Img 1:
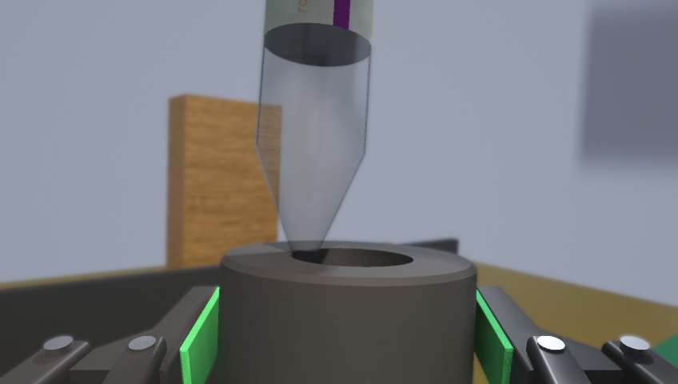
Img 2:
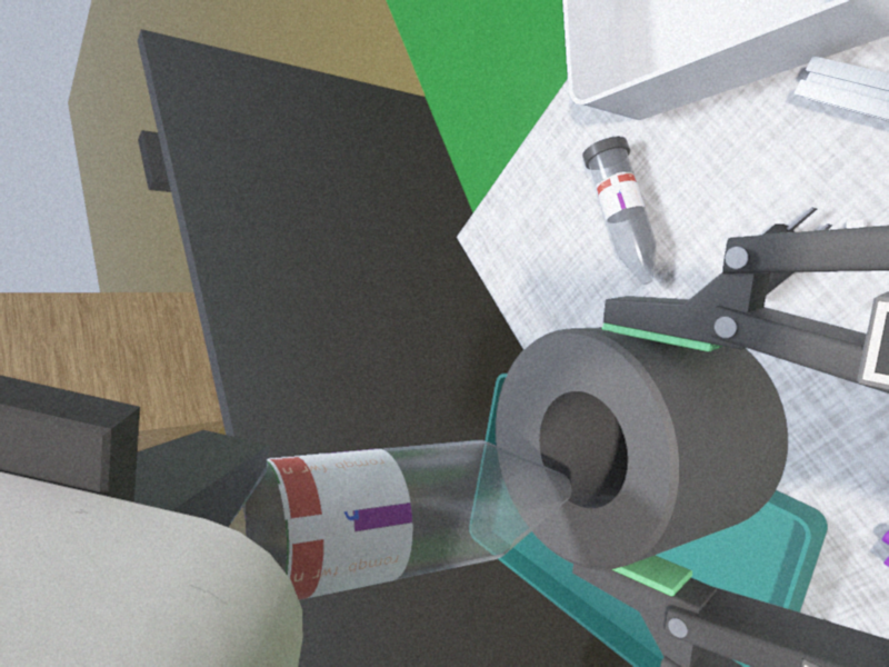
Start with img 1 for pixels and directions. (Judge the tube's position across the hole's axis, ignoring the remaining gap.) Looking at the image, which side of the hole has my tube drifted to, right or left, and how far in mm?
Left, 11.3 mm
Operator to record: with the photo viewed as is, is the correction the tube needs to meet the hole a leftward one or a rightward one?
Rightward
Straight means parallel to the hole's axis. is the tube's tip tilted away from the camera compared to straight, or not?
no
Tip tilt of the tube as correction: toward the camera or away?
As correction, the tip should be tilted 5° away from the camera.
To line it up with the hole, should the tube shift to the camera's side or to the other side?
the camera's side
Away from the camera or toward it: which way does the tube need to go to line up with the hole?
toward
